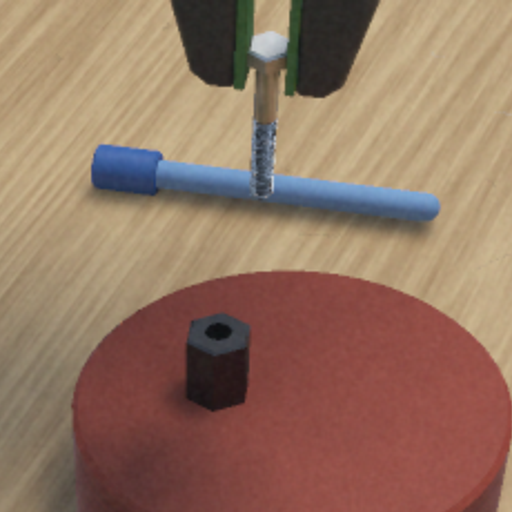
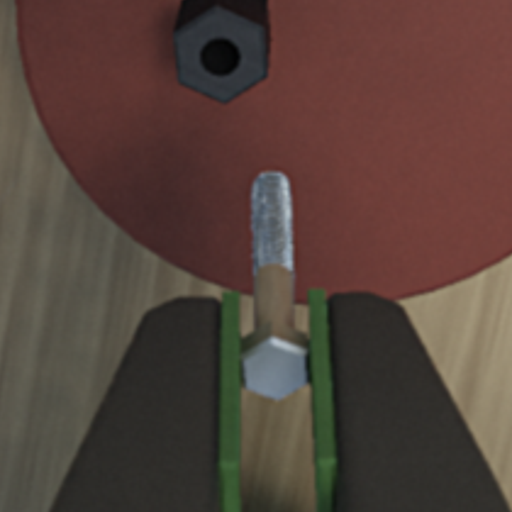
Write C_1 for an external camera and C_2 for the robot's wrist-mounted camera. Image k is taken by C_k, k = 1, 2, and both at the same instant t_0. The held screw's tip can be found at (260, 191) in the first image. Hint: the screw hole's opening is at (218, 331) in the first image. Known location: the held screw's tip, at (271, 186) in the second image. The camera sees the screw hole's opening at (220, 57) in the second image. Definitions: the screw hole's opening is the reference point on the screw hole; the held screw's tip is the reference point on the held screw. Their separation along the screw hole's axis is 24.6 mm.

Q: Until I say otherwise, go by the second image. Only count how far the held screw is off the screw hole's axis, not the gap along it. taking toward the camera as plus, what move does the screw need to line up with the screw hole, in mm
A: +1.4 mm
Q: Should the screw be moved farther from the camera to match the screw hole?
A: No
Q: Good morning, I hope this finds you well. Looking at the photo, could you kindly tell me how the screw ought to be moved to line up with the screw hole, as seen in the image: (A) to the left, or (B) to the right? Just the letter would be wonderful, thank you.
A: A
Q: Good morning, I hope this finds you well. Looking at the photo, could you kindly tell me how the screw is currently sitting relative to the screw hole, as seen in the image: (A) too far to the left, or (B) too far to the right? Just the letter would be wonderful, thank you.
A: B
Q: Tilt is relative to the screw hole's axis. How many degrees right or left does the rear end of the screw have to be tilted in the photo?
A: 3° left.
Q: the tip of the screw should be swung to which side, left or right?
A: right
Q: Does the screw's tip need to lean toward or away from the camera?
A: It needs to lean away from the camera.
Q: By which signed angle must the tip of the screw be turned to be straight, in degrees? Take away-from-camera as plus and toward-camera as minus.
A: +9°
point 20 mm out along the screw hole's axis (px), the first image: (221, 208)
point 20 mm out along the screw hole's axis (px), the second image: (206, 140)
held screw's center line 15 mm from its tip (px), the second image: (273, 303)
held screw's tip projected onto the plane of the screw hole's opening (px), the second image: (278, 77)
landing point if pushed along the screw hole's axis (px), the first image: (253, 345)
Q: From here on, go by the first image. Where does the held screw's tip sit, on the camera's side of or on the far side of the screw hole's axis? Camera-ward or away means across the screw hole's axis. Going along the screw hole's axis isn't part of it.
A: camera's side
